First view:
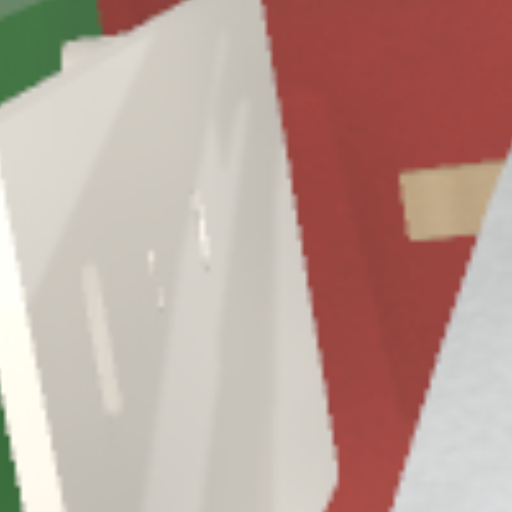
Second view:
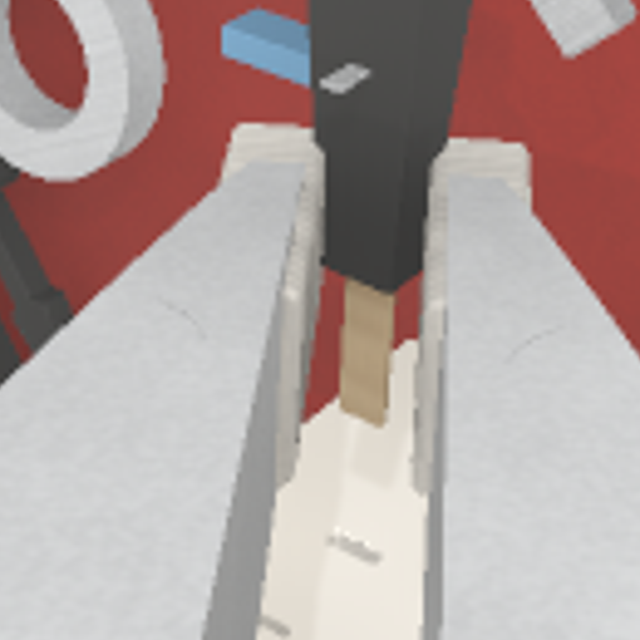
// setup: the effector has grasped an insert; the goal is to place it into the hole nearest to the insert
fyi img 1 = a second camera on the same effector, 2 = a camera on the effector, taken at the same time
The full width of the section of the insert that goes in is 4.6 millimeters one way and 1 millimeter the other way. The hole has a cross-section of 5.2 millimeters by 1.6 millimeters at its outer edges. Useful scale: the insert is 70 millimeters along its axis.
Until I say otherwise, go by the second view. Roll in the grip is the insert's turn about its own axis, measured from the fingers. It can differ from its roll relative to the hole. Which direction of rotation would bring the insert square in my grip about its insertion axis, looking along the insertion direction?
Counterclockwise
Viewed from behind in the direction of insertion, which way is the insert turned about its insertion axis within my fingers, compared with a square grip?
Clockwise
